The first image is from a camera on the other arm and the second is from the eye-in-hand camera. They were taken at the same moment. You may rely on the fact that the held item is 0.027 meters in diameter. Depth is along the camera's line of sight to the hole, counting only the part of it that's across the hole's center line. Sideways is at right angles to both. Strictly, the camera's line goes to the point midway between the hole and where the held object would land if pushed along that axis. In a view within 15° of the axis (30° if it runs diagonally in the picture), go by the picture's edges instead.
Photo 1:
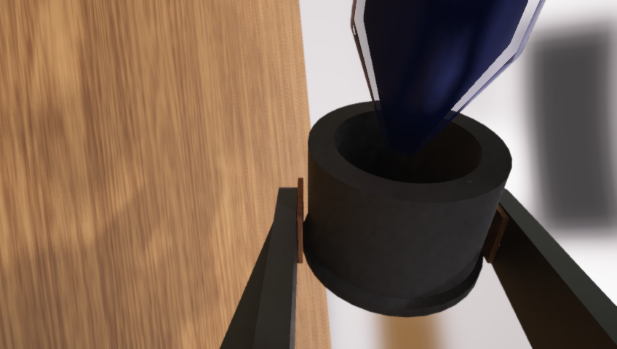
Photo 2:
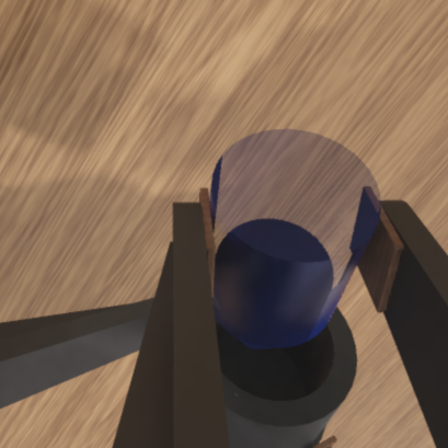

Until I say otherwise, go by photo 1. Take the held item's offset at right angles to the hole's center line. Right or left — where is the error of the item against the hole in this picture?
Left
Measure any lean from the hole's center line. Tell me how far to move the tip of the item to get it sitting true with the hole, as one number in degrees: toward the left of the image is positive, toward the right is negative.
-5°
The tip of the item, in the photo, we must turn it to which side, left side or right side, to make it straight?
right
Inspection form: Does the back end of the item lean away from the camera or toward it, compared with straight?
The back end leans 7° toward the camera.
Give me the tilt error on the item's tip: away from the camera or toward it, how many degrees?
Away from the camera, 7°
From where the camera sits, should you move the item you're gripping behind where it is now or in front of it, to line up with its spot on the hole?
Behind
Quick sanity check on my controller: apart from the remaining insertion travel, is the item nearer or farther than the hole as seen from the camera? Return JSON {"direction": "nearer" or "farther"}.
{"direction": "nearer"}
